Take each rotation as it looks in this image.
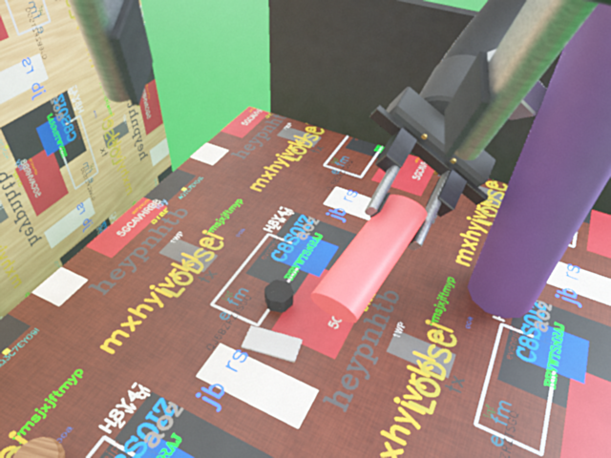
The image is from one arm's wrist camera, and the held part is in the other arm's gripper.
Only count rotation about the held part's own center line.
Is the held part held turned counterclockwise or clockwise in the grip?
Counterclockwise

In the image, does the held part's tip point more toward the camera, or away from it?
Toward
